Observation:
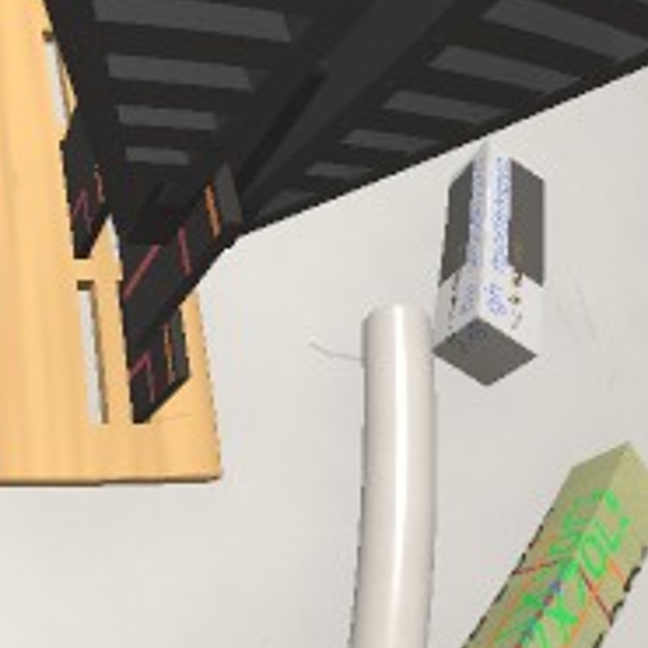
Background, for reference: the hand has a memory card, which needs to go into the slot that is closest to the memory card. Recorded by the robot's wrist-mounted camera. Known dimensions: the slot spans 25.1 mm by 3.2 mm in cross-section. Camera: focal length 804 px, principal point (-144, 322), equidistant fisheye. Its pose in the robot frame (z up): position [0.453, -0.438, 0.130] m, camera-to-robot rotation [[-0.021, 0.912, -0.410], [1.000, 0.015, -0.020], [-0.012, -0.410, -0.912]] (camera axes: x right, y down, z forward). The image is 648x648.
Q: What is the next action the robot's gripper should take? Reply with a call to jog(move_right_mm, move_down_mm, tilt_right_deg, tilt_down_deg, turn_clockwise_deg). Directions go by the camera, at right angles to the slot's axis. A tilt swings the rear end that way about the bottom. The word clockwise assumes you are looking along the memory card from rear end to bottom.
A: jog(1.0, 2.3, 0, 0, 0)

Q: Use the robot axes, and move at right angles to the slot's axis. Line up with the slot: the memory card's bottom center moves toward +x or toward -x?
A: +x

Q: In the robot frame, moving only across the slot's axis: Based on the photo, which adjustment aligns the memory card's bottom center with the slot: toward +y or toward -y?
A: +y

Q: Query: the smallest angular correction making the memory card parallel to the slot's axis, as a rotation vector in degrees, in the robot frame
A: [0, 0, 0]

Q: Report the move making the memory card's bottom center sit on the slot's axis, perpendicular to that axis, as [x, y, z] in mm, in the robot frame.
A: [2.3, 1.1, 0.0]

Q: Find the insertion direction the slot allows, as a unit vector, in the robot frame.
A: [0.00, 0.00, -1.00]

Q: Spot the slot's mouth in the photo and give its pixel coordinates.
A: (93, 349)

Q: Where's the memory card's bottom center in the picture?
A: (127, 267)

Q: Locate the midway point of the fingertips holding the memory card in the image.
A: (168, 185)

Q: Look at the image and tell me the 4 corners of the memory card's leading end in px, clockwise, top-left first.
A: (109, 192), (123, 193), (145, 349), (130, 348)

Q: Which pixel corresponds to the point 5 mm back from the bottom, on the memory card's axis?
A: (138, 249)

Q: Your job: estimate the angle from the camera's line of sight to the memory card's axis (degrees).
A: 33°

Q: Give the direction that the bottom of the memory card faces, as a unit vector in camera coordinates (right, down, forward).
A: [0.01, 0.40, 0.91]

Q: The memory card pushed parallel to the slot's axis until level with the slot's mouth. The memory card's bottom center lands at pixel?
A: (85, 336)

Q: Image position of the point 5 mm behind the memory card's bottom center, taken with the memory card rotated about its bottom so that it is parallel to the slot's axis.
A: (138, 249)
